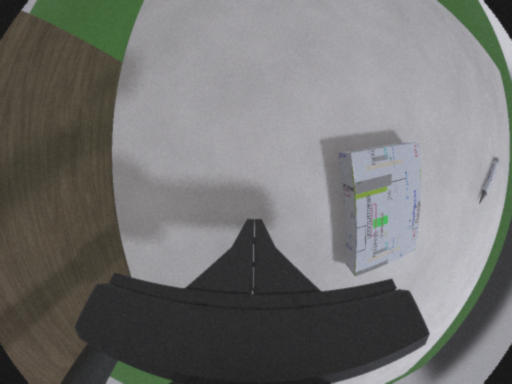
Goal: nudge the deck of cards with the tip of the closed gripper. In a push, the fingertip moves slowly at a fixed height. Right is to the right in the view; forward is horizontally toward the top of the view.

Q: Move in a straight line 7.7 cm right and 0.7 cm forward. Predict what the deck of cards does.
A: It slides along with almost no turn.
